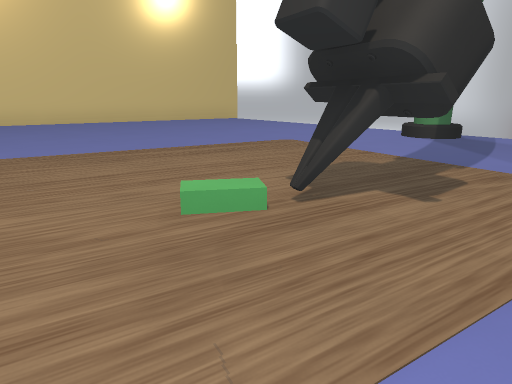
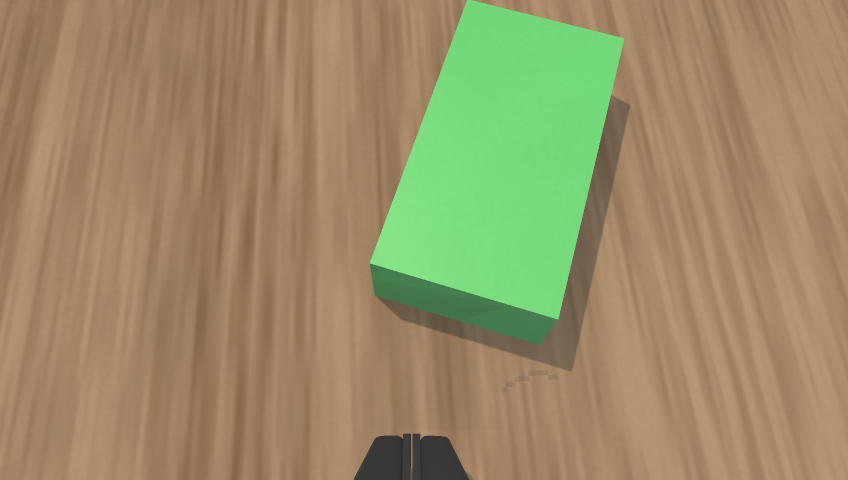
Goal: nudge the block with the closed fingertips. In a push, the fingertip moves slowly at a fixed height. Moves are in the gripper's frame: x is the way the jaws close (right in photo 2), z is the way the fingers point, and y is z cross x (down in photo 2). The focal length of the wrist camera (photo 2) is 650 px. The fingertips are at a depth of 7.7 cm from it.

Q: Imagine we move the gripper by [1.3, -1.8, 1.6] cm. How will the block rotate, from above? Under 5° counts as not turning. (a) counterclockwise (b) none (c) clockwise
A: a

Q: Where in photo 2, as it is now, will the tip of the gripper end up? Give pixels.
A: [512, 261]

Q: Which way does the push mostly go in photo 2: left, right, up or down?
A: up

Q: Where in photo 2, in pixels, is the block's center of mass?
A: [501, 164]

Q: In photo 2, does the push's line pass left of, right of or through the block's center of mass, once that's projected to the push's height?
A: Right of it

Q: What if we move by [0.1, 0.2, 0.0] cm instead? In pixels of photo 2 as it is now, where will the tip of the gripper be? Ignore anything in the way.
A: [419, 460]
